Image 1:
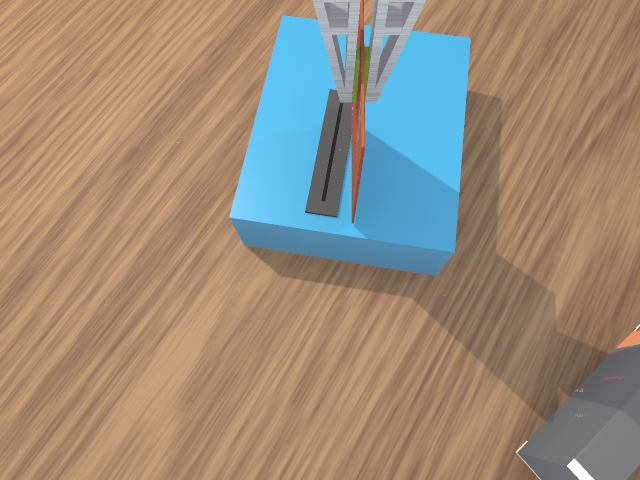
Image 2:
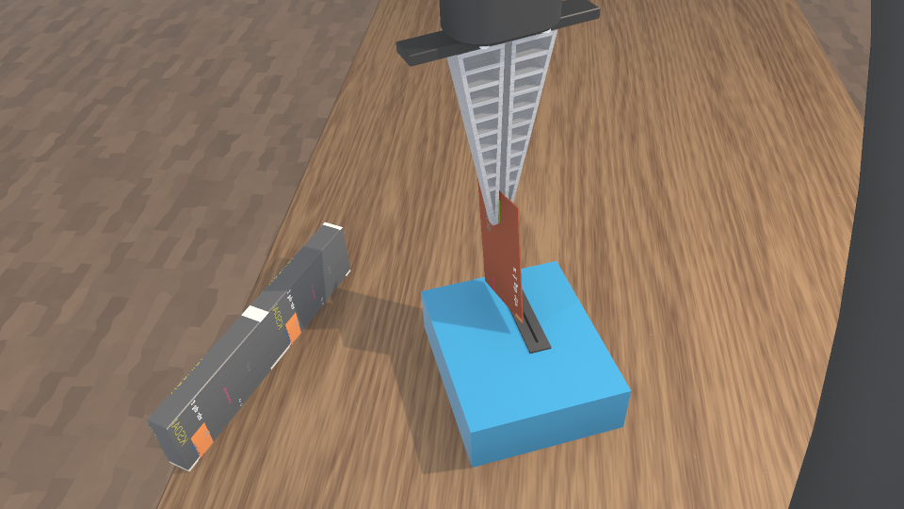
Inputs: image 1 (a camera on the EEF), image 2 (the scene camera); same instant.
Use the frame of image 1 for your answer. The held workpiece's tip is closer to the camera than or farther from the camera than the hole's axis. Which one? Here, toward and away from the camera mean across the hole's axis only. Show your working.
Image 1: tip at (352, 165), hole at (333, 149)
Image 2: tip at (503, 301), hole at (522, 312)
Let g be the gap along the axis, d the offset away from image 1's camera, and s the offset to the right in image 1
s ≈ 9.4 mm
In image 1 it looks -7.3 mm out along the axis: 0.52 g + 0.85 d - 0.04 s = -7.3
In image 2 it looks 6.9 mm out along the axis: 0.68 g - 0.65 d - 0.34 s = 6.9
Solving: g = 4.5 mm, d = -10.9 mm
Final answer: closer
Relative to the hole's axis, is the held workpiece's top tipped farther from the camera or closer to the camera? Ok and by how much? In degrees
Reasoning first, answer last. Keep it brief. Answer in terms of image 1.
If it were straight, the held workpiece would be seen about 30° from end-on
It's seen about 20° from end-on
Its top leans 30 - 20 = 10° closer to the camera, so its tip points farther from the camera
Final answer: closer, 10°
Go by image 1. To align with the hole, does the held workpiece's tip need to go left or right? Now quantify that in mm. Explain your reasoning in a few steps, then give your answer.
Tip at (352, 165), hole at (333, 149)
Gap along the axis ≈ 4.4 mm
Pushed straight in, it lands at (352, 170)
Its miss has a component of 20.2 px right
Scale that way ≈ 2.14 px/mm
Offset = 20.2 / 2.14 = 9.4 mm
Final answer: left, 9.4 mm
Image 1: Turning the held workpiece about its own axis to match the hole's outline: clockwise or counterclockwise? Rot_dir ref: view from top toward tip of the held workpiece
clockwise
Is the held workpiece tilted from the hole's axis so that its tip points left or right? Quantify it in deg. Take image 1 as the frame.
right, 1°
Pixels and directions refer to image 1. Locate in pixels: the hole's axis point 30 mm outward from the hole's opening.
(333, 109)
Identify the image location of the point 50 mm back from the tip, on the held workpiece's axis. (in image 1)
(357, 114)
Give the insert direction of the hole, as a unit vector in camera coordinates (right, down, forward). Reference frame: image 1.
[0.02, 0.34, 0.94]
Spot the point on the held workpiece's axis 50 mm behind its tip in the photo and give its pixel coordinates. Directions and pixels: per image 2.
(499, 238)
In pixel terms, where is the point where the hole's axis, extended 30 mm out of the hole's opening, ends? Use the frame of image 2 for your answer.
(524, 280)
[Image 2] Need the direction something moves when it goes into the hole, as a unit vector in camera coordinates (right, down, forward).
[0.05, 0.73, 0.68]
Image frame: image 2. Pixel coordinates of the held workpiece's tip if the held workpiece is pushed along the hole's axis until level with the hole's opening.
(503, 305)
